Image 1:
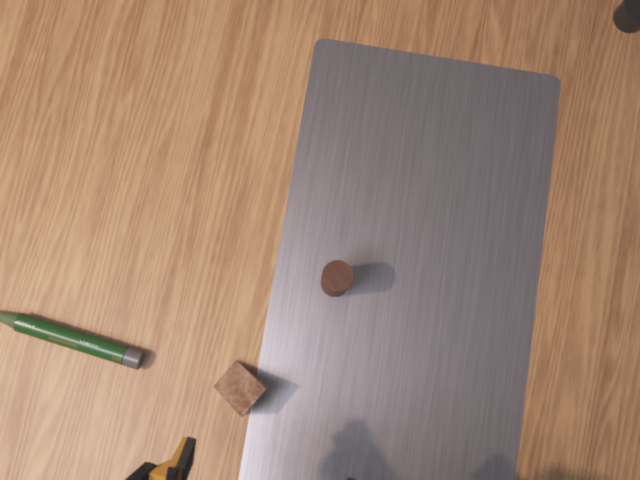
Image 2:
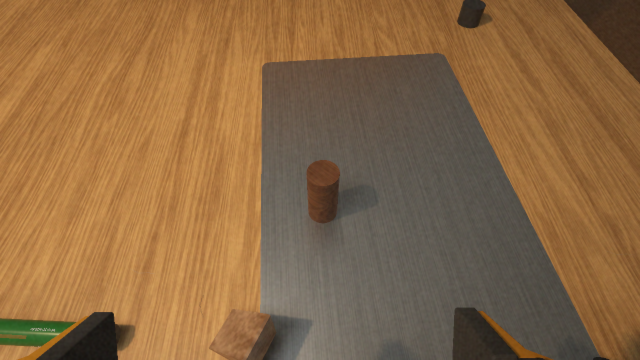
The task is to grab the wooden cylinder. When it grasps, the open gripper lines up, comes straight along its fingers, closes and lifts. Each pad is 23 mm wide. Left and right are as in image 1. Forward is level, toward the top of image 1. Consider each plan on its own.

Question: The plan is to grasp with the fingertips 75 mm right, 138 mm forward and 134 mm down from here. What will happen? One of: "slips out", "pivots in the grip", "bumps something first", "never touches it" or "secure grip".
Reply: secure grip

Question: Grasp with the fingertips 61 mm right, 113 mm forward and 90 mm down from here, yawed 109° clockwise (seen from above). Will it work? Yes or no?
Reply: No

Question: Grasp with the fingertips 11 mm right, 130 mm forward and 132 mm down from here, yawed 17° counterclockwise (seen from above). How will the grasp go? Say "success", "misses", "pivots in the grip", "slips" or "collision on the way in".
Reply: collision on the way in

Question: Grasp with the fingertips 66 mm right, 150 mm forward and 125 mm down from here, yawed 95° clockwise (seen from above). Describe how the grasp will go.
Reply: It's held firmly, and lifts cleanly.

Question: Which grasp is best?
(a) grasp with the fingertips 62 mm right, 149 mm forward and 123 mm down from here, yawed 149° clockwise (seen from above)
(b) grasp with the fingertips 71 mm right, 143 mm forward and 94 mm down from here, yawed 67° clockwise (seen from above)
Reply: (a)

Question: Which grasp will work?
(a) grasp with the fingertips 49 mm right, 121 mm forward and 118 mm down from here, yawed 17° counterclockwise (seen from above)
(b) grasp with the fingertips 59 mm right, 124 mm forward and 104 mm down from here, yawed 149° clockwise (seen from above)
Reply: (b)
